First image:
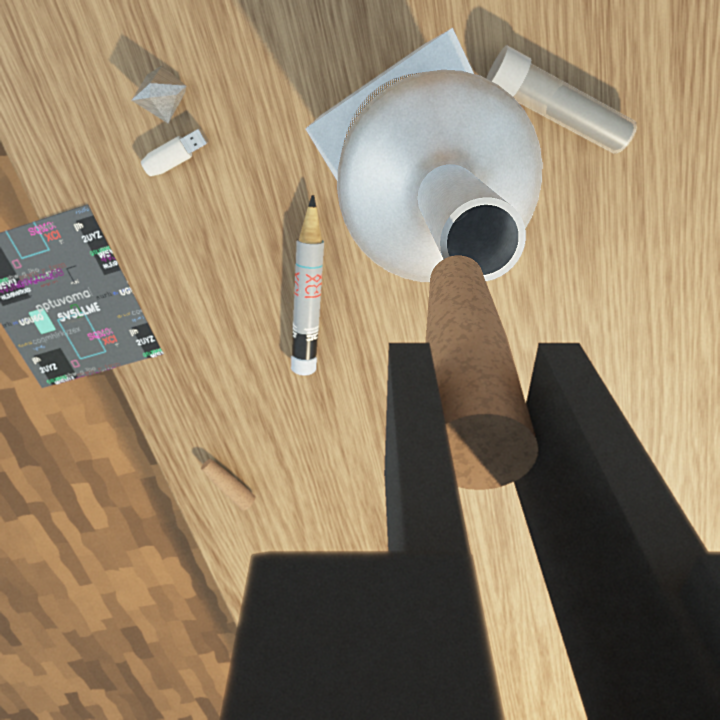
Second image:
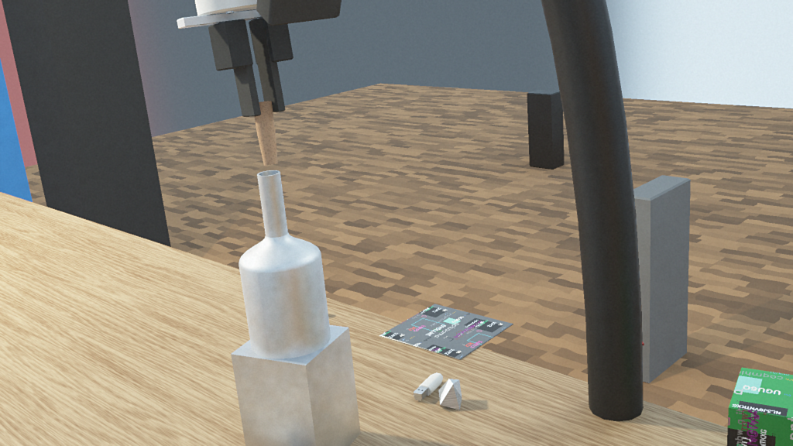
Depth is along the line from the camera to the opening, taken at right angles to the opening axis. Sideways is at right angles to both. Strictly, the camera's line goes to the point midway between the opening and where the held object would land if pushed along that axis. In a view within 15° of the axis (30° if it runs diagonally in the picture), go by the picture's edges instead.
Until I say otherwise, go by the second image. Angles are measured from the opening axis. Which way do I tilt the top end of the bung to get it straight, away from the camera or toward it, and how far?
Toward the camera, 12 degrees

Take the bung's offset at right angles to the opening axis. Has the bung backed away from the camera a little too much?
Yes

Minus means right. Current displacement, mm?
-2.4 mm
